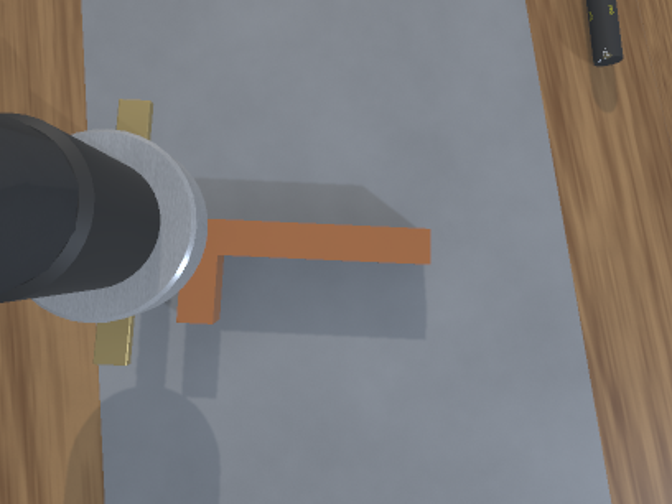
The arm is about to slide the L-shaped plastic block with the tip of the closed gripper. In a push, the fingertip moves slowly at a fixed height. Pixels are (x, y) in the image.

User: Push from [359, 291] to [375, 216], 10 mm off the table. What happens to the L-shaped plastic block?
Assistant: It slides, and turns counterclockwise by about 25° (seen from above).
